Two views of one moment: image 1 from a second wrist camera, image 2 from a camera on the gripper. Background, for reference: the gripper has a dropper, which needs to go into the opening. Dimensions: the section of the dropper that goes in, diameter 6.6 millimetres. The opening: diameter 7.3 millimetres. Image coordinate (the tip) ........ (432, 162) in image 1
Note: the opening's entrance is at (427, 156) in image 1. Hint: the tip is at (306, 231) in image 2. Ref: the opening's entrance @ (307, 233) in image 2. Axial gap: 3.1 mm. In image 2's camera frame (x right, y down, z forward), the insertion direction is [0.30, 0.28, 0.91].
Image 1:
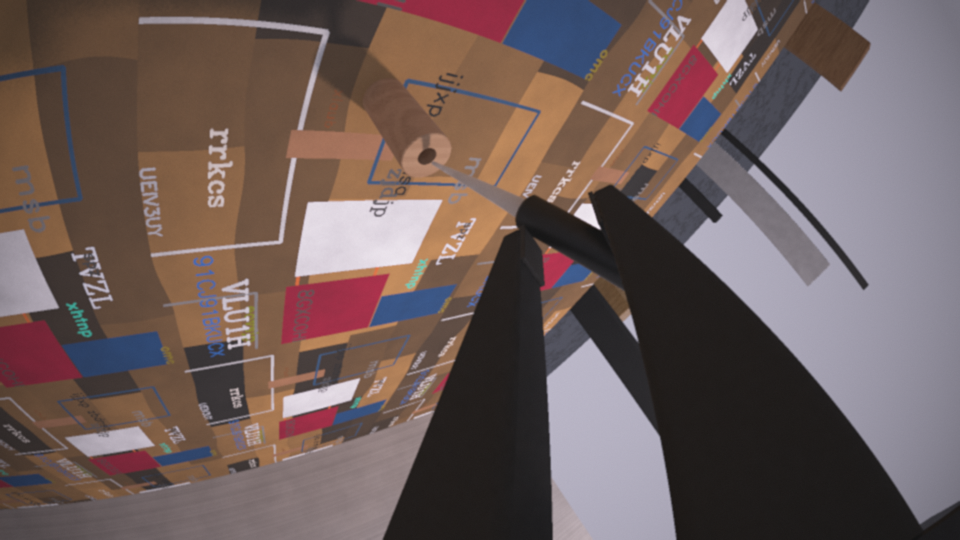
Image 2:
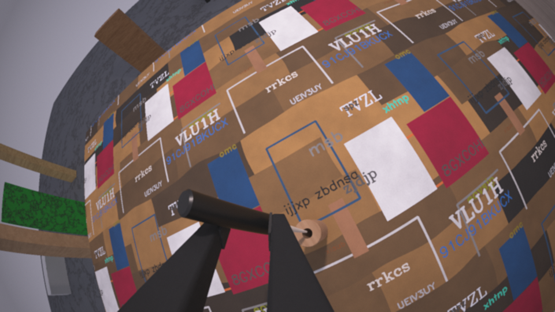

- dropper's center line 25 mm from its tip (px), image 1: (488, 191)
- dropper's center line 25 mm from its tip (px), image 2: (284, 227)
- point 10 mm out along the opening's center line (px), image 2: (304, 234)
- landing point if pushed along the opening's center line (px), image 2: (307, 231)
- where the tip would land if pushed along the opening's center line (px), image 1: (429, 157)
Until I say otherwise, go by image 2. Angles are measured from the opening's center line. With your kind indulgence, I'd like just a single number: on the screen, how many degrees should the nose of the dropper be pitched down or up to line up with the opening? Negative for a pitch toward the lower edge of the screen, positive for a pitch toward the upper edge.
+8.0°
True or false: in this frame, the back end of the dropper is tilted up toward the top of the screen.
True
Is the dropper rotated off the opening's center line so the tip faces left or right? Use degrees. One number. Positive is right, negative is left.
19.8
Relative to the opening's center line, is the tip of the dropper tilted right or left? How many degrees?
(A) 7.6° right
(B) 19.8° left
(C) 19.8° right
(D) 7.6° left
C
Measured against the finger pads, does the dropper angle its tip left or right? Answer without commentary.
right
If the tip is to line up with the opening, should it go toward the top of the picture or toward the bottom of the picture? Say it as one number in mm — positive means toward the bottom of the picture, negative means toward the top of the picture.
1
